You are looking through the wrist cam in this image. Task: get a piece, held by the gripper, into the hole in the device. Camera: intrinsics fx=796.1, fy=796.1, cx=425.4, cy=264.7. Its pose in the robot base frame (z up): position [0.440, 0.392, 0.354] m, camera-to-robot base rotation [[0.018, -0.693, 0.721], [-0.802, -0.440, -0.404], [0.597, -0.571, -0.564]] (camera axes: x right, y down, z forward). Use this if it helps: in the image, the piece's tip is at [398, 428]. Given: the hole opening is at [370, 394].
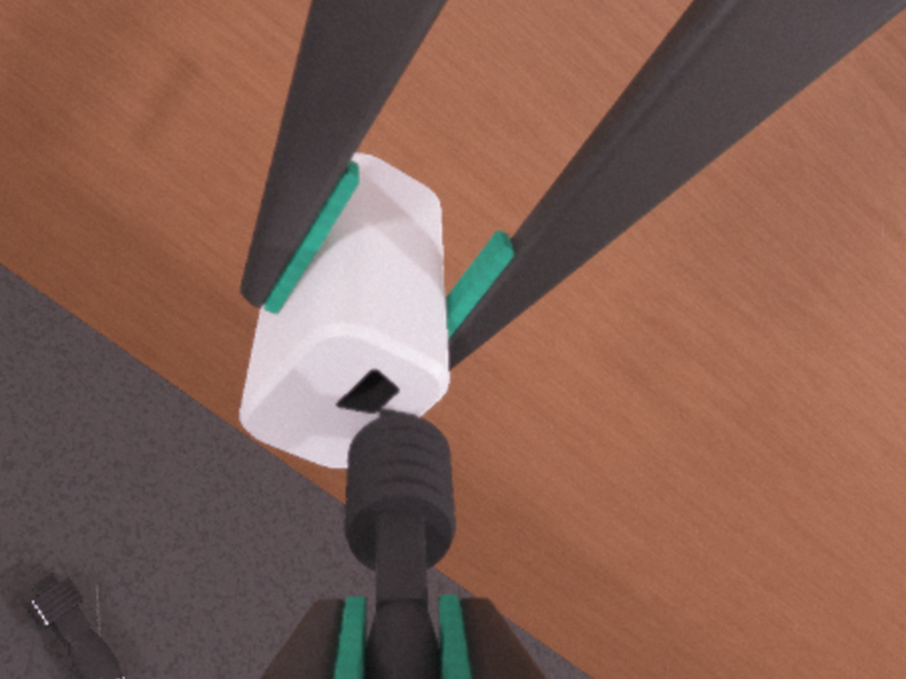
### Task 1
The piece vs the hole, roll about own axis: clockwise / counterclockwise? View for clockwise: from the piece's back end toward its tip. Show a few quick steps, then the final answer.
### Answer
Across its tip, its midline runs from [378, 429] to [418, 428]
Matched to the hole, that would run from [382, 421] to [414, 435]
So it's rolled about 35° counterclockwise
So: counterclockwise
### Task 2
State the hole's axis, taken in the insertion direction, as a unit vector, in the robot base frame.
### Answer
[1.00, 0.00, -0.05]
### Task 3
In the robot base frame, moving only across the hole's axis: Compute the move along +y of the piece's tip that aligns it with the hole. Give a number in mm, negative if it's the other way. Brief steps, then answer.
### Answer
Move right ≈ -3.9 mm, along [0.03, -0.83, 0.55]
Move to the far side ≈ -5.6 mm, along [-0.05, -0.55, -0.83]
y: -3.9 × -0.83 + -5.6 × -0.55 = 6.3 mm
So: 6.3
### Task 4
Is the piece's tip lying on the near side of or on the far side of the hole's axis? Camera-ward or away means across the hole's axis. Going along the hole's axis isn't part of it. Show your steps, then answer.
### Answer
Tip at [398, 428], hole at [370, 394]
Gap along the axis ≈ 1.2 mm
Pushed straight in, it lands at [398, 421]
Its miss has a component of 26.3 px to the far side
Scale that way ≈ 4.68 px/mm
Offset = 26.3 / 4.68 = 5.6 mm
So: far side
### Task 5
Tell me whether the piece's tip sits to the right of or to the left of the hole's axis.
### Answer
right
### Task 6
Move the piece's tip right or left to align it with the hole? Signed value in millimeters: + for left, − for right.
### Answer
3.9
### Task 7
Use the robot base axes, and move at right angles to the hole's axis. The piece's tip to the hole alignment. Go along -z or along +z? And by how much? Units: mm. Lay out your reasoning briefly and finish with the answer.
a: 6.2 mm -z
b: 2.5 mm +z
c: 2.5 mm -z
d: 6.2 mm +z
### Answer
Move right ≈ -3.9 mm, along [0.03, -0.83, 0.55]
Move to the far side ≈ -5.6 mm, along [-0.05, -0.55, -0.83]
z: -3.9 × 0.55 + -5.6 × -0.83 = 2.5 mm
So: b
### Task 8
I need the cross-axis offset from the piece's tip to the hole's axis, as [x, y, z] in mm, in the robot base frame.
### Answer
[0.1, 6.4, 2.5]
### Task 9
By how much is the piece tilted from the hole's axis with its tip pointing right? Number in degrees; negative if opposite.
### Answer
-1
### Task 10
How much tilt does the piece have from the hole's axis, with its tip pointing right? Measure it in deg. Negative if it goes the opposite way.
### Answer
-1
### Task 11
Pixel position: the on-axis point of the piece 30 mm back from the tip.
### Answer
[402, 653]
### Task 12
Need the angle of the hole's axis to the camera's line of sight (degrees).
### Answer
51 degrees
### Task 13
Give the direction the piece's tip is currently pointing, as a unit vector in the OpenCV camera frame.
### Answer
[-0.04, -0.65, 0.76]
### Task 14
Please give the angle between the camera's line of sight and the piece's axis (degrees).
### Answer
52 degrees
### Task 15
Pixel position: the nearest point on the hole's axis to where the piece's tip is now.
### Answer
[370, 401]
